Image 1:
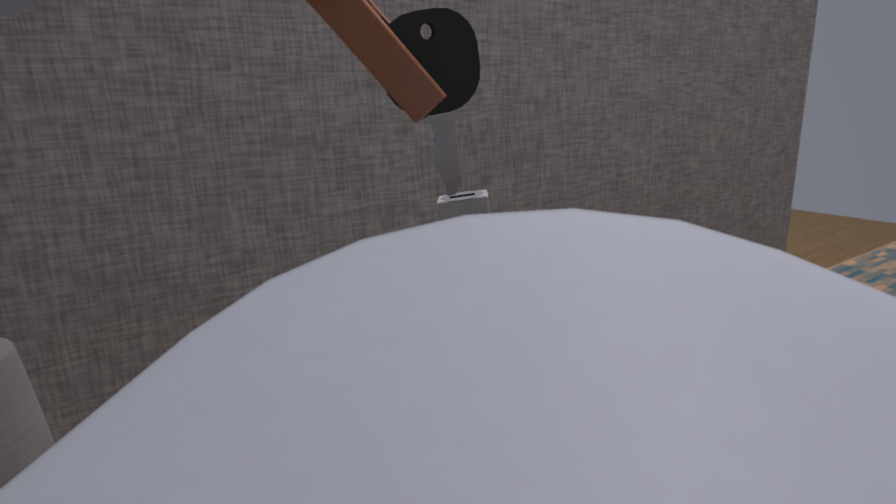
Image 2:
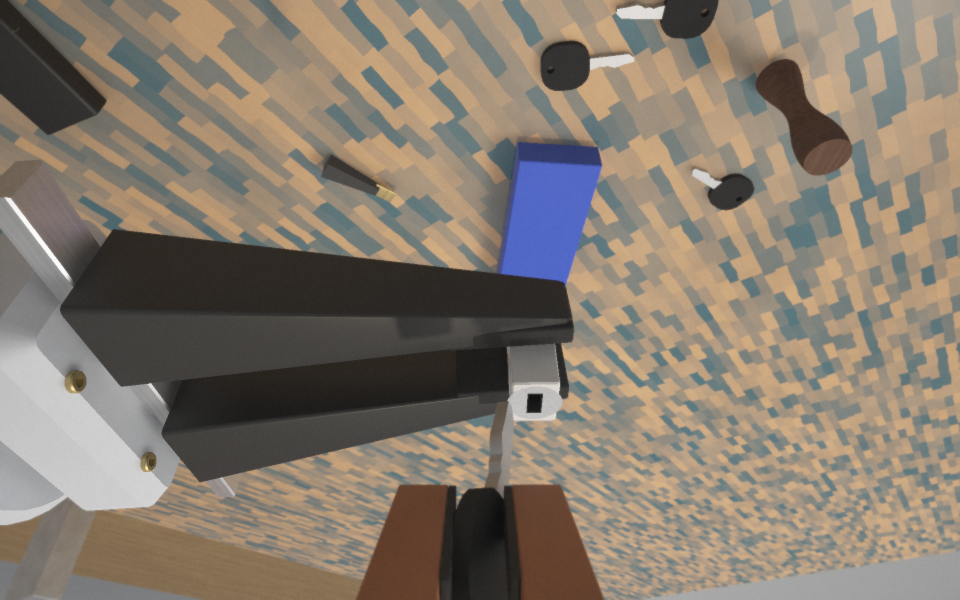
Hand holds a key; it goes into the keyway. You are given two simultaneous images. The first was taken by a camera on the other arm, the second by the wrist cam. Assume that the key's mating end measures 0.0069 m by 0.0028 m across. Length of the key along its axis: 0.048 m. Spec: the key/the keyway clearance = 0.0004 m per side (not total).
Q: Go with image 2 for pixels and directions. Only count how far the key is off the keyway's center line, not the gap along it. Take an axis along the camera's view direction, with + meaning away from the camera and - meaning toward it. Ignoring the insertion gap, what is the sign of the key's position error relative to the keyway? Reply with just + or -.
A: -

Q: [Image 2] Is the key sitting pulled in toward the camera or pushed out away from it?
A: Pulled in toward the camera, 3.5 mm.

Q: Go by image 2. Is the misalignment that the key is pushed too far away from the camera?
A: No

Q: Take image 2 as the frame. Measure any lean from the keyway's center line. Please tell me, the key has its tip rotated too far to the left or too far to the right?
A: Too far to the right.

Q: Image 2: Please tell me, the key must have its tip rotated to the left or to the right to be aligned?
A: To the left.

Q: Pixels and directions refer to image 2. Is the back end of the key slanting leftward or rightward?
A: It slants leftward.

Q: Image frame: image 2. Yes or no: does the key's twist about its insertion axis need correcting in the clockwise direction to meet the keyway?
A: Yes

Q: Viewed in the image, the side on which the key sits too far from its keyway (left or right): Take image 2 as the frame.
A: Left

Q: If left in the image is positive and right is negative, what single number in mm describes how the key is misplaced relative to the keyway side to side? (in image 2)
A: +6.9 mm

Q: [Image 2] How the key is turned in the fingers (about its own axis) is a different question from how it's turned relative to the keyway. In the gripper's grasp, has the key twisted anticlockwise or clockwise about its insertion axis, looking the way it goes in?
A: Anticlockwise

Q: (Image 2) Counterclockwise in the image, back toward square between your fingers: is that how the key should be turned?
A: No
